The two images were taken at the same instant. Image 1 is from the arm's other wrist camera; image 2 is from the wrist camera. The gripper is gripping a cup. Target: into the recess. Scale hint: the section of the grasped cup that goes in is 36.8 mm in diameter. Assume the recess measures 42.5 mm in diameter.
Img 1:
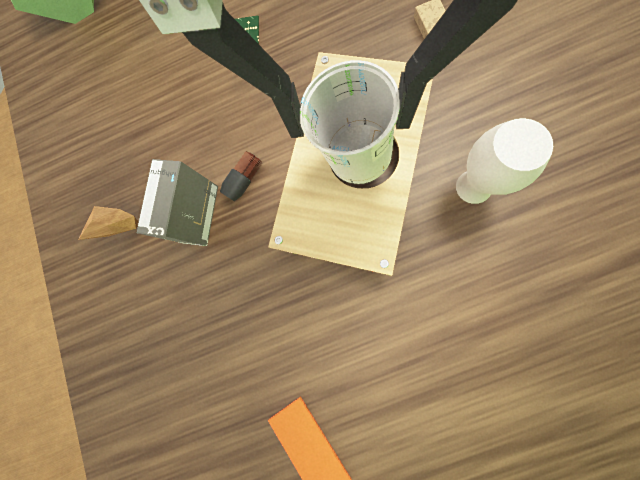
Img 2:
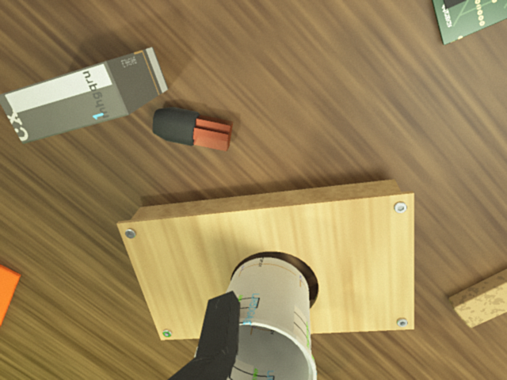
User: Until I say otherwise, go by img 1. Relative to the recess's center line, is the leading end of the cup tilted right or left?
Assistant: Right
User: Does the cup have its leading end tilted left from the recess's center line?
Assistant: No
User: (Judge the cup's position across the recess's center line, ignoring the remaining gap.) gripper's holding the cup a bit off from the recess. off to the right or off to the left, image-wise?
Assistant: to the left
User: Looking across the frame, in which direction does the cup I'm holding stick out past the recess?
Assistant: To the left.
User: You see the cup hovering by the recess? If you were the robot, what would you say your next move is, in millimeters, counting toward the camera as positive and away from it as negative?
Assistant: -1.3 mm
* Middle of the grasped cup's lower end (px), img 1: [360, 153]
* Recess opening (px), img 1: [363, 154]
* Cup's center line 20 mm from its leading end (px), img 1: [355, 137]
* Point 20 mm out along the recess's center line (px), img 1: [363, 138]
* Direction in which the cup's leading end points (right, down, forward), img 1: [0.22, 0.14, 0.97]
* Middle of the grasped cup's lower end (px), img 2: [269, 291]
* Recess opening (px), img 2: [274, 287]
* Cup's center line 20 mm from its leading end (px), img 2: [263, 320]
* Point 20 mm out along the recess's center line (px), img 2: [271, 318]
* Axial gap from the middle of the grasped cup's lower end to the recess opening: 4.6 mm
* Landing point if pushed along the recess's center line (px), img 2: [269, 285]
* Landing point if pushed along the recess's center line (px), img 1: [360, 156]
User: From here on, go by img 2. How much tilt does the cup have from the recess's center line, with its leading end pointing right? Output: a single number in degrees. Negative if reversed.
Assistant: 3
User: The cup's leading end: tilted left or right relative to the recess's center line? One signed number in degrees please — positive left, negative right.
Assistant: -3
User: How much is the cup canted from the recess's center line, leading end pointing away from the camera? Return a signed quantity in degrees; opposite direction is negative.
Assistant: 5
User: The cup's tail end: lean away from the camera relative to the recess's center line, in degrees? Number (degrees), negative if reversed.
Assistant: -5
